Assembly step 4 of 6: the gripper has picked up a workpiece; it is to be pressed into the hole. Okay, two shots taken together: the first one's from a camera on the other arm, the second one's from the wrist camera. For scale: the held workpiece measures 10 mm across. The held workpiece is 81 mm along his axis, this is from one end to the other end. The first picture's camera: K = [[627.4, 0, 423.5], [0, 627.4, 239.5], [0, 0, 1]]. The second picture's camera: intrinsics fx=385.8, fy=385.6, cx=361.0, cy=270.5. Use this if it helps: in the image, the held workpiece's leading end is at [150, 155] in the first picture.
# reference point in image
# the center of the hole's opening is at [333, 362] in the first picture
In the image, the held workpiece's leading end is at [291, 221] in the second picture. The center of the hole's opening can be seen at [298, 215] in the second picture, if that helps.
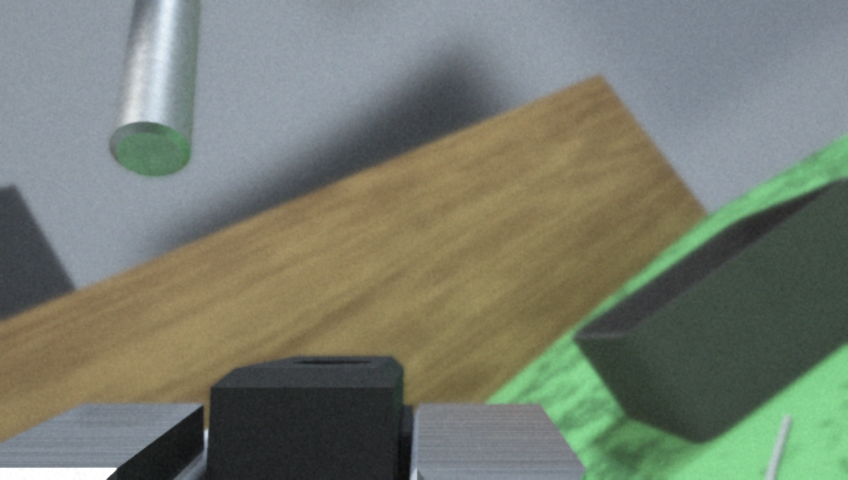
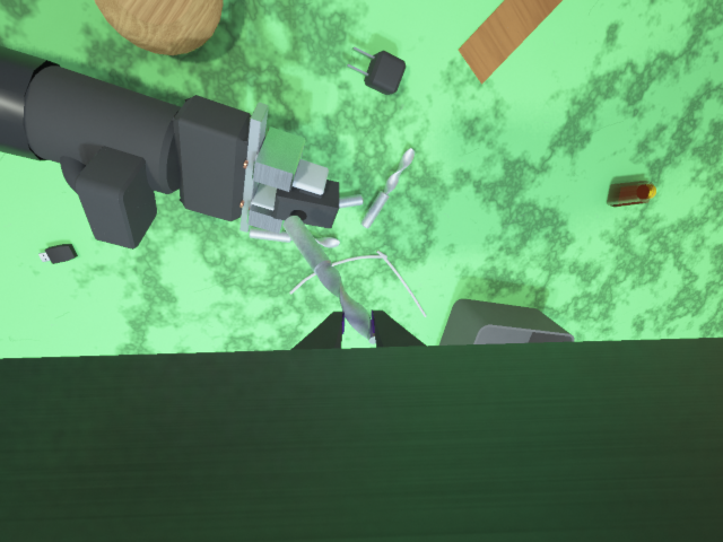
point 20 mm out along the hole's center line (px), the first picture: [336, 215]
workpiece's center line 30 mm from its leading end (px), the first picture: [166, 21]
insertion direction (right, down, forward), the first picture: [0.00, 0.99, -0.14]
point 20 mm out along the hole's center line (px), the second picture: [296, 240]
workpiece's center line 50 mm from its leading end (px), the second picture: [338, 289]
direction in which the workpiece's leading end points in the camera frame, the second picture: [-0.53, -0.69, 0.49]
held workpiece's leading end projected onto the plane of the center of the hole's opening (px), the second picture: [294, 186]
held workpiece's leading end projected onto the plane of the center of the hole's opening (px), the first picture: [136, 364]
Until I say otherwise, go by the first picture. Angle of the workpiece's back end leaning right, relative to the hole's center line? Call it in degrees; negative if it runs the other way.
-1.9
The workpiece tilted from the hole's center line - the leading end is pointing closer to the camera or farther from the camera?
closer
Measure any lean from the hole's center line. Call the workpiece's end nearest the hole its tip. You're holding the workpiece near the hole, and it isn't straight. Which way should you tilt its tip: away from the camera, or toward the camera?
away
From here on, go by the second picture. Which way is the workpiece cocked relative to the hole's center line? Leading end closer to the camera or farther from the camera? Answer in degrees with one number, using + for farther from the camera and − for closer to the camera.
7.9
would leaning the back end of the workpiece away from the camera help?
yes
